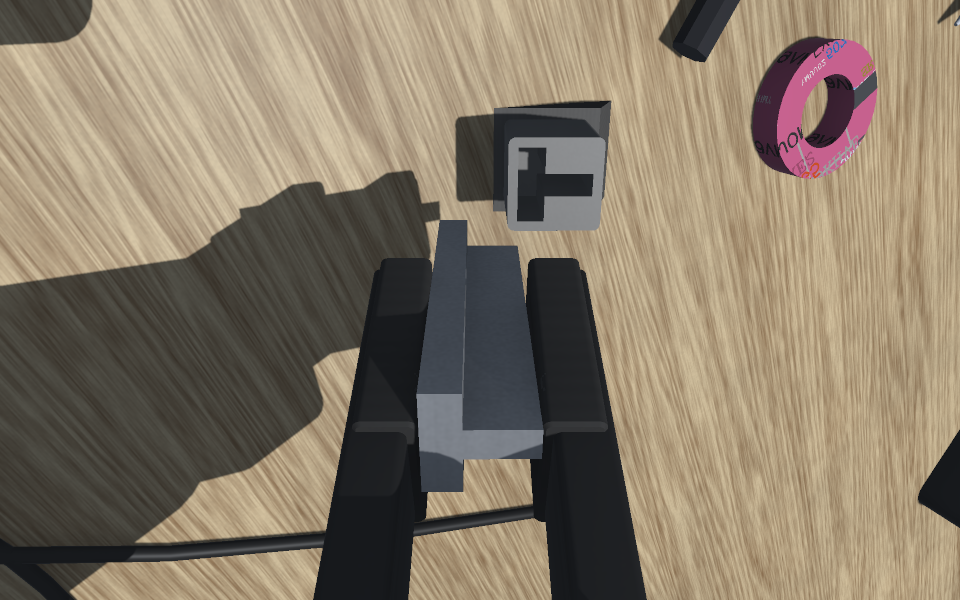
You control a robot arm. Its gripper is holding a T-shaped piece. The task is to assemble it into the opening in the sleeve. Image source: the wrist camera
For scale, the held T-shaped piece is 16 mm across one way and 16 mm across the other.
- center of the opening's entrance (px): (555, 185)
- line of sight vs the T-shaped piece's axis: 24°
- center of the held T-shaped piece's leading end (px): (479, 256)
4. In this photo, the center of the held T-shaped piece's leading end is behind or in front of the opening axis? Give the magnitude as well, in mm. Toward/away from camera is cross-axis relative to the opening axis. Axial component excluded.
behind, 8.8 mm
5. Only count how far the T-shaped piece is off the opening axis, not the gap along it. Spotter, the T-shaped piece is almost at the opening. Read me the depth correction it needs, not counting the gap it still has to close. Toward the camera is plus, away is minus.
+8.8 mm
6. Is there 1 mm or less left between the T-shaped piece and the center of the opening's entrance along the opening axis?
no
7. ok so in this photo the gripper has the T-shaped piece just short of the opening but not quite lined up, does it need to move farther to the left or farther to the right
farther to the right
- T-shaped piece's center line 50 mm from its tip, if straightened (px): (479, 376)
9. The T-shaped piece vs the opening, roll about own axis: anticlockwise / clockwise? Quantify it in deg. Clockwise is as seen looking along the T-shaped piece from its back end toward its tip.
0°
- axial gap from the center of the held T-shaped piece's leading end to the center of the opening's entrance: 11.4 mm
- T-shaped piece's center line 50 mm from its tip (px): (480, 396)
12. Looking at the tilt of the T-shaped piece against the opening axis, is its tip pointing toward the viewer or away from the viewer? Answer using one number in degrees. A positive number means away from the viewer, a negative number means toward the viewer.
-4
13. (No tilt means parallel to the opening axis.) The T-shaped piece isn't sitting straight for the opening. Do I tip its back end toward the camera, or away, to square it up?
Toward
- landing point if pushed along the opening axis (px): (479, 238)
